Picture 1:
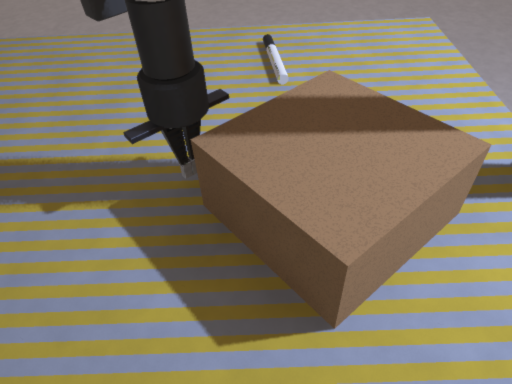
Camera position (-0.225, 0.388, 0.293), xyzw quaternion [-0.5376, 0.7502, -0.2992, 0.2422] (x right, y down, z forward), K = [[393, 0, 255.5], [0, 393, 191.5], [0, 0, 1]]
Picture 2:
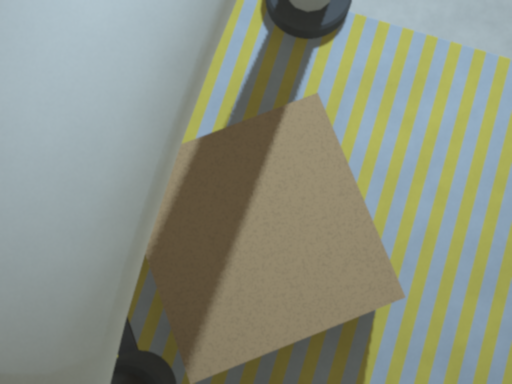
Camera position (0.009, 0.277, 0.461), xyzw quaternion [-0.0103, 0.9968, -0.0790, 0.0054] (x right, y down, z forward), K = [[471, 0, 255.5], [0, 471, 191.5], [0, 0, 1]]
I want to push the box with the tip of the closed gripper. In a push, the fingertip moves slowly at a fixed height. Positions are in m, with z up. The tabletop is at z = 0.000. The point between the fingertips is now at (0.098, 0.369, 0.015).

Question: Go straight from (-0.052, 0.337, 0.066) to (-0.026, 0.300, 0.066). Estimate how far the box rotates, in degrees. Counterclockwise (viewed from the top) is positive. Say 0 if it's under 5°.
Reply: 0
